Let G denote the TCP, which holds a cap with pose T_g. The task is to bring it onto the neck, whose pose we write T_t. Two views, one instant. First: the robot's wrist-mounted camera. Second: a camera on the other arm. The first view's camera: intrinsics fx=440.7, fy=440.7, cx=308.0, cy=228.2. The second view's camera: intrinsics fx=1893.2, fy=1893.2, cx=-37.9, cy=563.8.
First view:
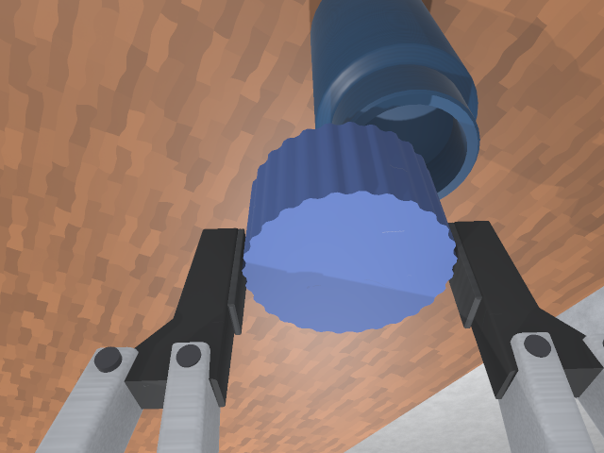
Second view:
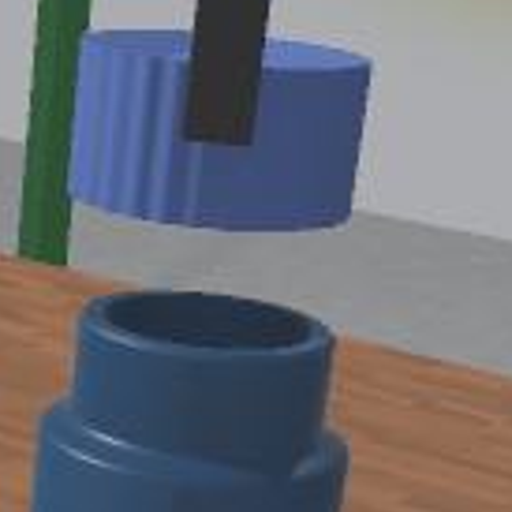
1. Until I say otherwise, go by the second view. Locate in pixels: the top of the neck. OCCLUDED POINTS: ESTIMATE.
(207, 321)
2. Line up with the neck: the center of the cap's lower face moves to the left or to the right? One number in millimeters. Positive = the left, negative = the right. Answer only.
-2.5
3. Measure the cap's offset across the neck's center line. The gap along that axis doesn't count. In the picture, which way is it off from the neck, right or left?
left
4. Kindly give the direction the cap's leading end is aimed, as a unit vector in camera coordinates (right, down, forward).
[-0.07, 0.93, 0.37]
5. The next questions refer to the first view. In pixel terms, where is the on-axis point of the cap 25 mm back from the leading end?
(348, 267)
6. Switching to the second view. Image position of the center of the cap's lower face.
(207, 201)
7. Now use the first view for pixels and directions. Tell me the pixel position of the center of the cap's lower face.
(340, 201)
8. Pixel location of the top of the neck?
(406, 159)
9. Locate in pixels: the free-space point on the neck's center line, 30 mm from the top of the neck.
(427, 224)
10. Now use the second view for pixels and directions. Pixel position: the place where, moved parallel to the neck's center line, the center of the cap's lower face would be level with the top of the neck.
(196, 291)
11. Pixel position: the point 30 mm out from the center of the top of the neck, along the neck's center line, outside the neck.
(228, 147)
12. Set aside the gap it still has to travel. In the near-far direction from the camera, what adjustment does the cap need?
Move it nearer the camera.
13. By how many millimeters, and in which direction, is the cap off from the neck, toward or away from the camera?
21.5 mm away from the camera
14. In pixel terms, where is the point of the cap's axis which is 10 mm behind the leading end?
(214, 145)
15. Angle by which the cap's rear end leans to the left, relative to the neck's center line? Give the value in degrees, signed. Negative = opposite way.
0
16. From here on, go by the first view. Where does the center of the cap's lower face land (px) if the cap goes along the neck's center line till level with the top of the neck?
(337, 167)
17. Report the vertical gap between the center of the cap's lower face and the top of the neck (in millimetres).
16.8 mm
